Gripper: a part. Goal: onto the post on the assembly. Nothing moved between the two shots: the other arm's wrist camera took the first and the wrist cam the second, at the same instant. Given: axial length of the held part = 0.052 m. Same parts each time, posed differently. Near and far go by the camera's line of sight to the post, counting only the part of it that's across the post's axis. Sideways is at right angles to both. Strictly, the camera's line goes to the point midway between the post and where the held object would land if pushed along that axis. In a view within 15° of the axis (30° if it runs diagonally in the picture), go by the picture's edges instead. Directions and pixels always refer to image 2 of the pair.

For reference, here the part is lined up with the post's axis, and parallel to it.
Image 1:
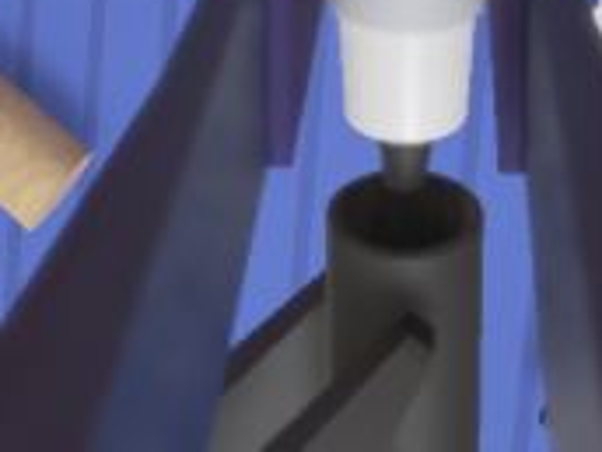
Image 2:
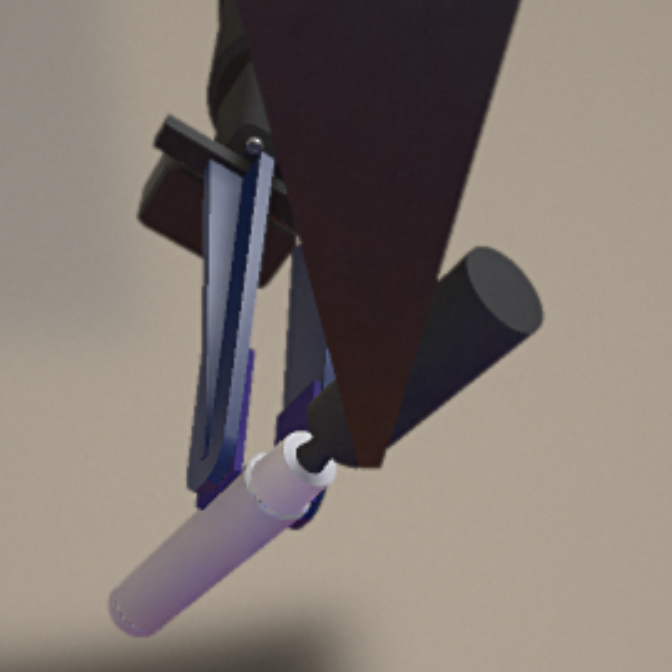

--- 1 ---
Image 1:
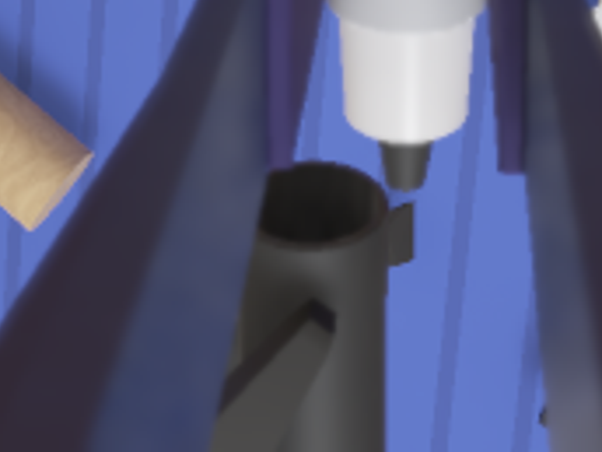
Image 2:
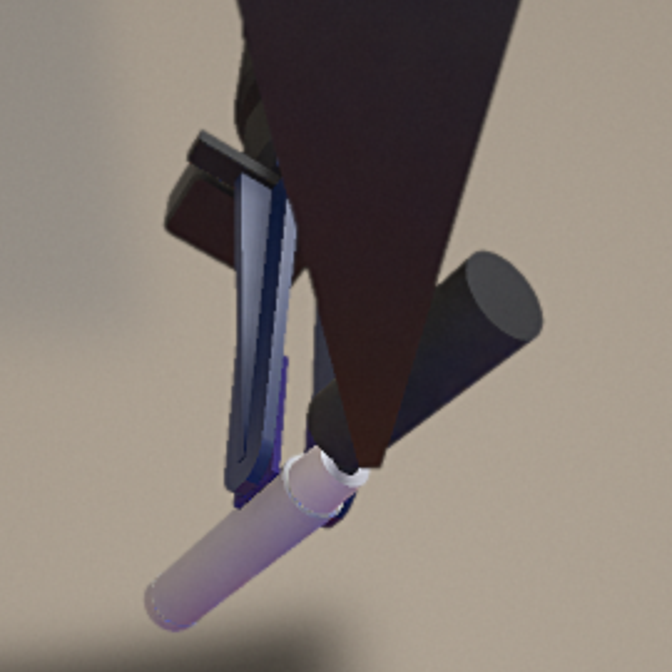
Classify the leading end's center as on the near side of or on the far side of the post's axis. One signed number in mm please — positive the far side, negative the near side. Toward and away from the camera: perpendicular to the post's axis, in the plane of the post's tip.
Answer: -11.6
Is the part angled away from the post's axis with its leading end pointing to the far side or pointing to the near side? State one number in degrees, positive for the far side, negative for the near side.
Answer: 2
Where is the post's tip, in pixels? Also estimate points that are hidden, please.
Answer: (367, 442)
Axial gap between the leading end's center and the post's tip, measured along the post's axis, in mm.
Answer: 6.6 mm
